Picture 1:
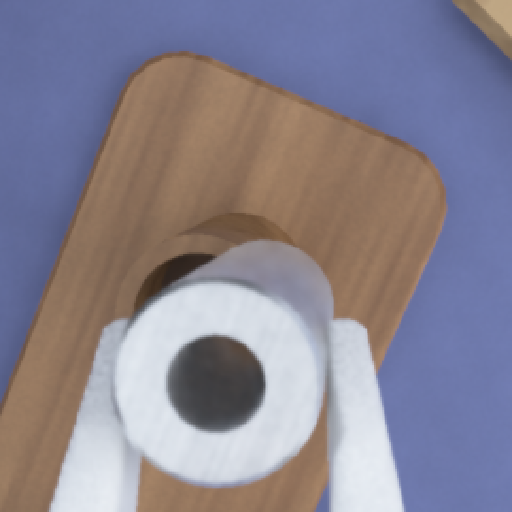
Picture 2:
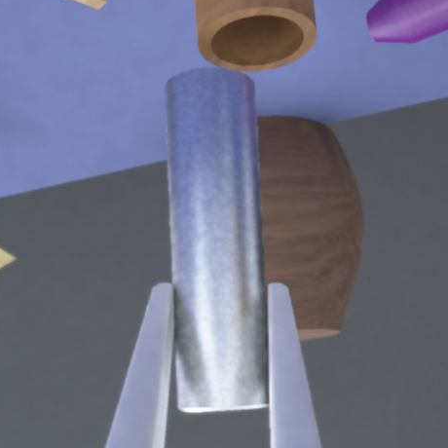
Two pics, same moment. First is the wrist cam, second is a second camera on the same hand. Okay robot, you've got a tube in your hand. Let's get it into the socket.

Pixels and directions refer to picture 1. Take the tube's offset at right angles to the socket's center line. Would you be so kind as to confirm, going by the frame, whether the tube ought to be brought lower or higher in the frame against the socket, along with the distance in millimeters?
Lower, 2 mm
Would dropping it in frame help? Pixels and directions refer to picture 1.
Yes
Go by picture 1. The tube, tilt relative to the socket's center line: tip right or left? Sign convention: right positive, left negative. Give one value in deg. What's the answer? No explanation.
-2
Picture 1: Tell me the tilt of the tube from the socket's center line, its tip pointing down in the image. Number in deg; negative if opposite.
+2
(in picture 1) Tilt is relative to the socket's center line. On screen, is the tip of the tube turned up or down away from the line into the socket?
down
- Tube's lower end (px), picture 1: [265, 308]
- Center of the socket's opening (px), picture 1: [198, 318]
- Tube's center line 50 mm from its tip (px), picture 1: [224, 370]
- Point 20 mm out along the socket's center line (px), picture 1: [172, 344]
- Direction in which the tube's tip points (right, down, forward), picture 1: [0.05, -0.16, 0.99]
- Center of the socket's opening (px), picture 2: [257, 42]
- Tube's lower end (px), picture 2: [209, 88]
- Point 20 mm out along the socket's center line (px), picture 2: [266, 149]
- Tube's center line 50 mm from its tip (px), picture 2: [223, 367]
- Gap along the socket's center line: 7 mm
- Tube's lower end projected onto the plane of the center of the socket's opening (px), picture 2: [207, 53]
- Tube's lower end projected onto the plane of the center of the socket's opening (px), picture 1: [270, 300]
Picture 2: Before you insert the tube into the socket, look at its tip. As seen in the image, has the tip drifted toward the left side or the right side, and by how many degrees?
The right side, 2 degrees
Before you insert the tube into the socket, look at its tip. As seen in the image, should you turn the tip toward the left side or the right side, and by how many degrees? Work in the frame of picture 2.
The left side, 2 degrees
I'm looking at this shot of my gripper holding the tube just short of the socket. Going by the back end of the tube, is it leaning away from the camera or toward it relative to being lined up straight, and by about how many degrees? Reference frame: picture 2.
Away from the camera, 2°
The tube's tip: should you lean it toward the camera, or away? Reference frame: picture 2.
away
